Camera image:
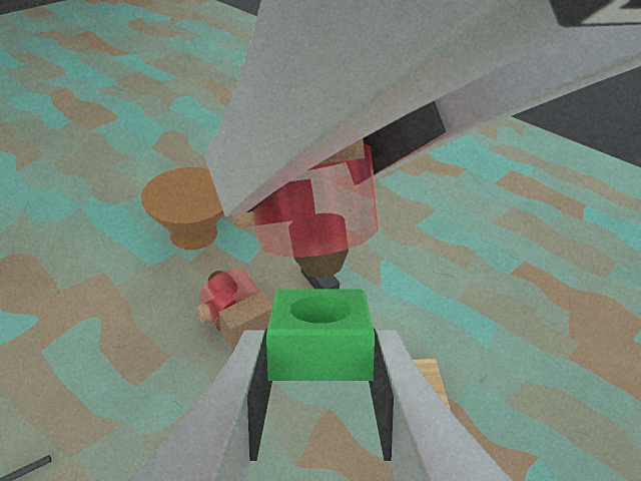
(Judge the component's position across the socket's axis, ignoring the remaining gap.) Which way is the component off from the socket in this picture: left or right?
right
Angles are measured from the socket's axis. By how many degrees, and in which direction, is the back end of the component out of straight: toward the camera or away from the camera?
4.8°, toward the camera
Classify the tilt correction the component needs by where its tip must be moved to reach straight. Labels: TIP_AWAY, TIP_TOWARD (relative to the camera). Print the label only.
TIP_TOWARD
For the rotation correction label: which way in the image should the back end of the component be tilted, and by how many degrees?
Right, 8.0°
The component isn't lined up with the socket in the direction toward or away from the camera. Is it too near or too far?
Too far
